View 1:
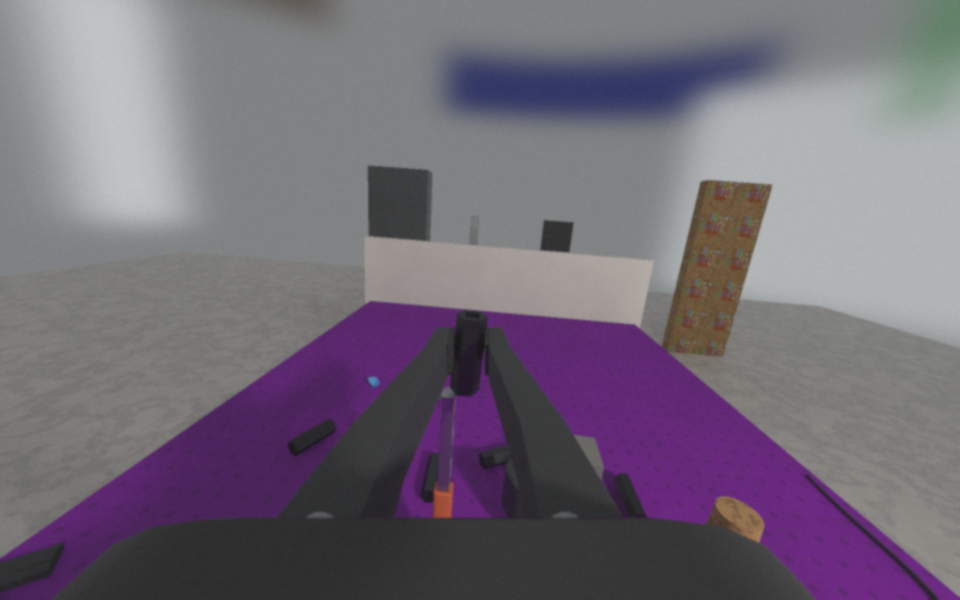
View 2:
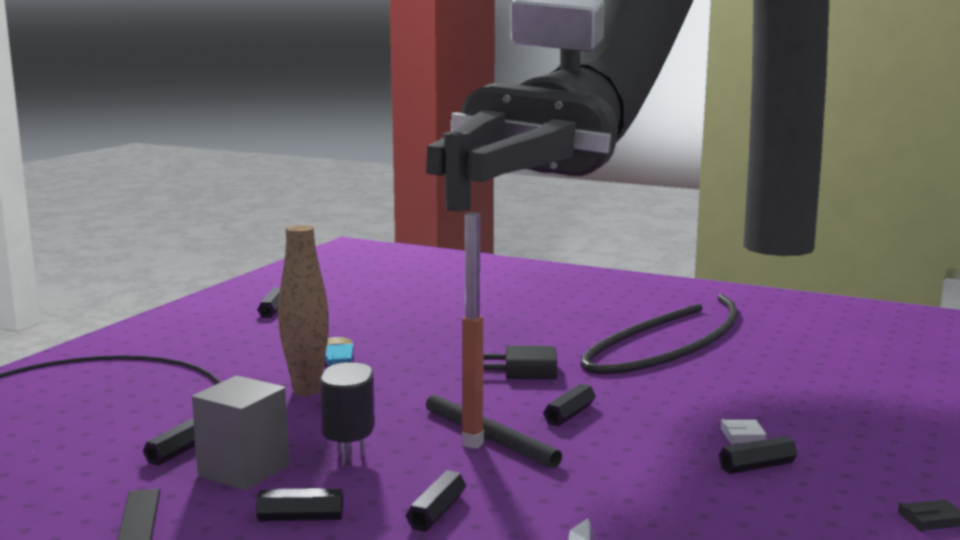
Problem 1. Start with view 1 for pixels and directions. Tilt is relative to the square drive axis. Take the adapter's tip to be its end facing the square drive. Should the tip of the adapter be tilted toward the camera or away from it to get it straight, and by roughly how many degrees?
Toward the camera, 2.7°
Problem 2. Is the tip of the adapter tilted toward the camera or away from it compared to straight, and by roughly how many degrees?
Away from the camera, 2.7°
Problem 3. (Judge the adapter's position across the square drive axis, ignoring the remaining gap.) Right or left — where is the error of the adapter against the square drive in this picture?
Right
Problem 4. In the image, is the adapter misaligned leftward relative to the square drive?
No
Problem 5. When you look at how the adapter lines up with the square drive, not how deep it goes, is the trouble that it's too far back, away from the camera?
Yes
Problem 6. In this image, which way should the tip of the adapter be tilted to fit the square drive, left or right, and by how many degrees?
Right, 2.0 degrees
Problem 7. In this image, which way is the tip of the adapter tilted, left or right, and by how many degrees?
Left, 2.0 degrees
